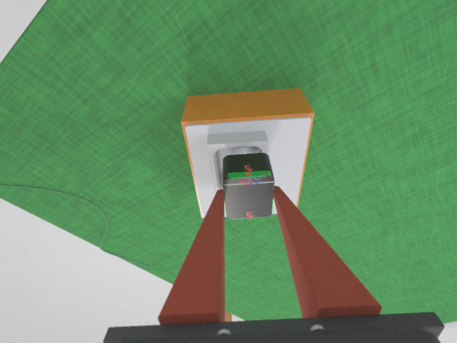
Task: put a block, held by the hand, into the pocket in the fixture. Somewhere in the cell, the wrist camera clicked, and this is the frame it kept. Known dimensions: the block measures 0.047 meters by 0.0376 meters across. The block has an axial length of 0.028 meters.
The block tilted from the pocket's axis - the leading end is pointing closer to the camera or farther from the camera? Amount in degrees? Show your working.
If it were straight, the block would be seen about 42° from end-on
It's seen about 42° from end-on
Its rear end leans 42 - 42 = 0°
Final answer: 0°
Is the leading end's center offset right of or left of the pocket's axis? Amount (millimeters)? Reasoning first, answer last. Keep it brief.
Leading end at (246, 175), pocket at (238, 170)
Gap along the axis ≈ 12.2 mm
Pushed straight in, it lands at (245, 166)
Its miss has a component of 6.9 px right
Scale that way ≈ 1.12 px/mm
Offset = 6.9 / 1.12 = 6.2 mm
Final answer: right, 6.2 mm
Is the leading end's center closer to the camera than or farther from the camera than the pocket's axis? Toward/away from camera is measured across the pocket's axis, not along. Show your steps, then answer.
Leading end at (246, 175), pocket at (238, 170)
Gap along the axis ≈ 12.2 mm
Pushed straight in, it lands at (245, 166)
Its miss has a component of 3.2 px closer to the camera
Scale that way ≈ 0.85 px/mm
Offset = 3.2 / 0.85 = 3.8 mm
Final answer: closer
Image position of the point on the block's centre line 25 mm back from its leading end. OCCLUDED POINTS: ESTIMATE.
(248, 196)
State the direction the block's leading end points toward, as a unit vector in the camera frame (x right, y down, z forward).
[-0.02, -0.65, 0.76]
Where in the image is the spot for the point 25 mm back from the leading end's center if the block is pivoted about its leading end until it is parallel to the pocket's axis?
(248, 196)
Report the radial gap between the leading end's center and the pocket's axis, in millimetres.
7.2 mm
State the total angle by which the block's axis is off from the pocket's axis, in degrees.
0°
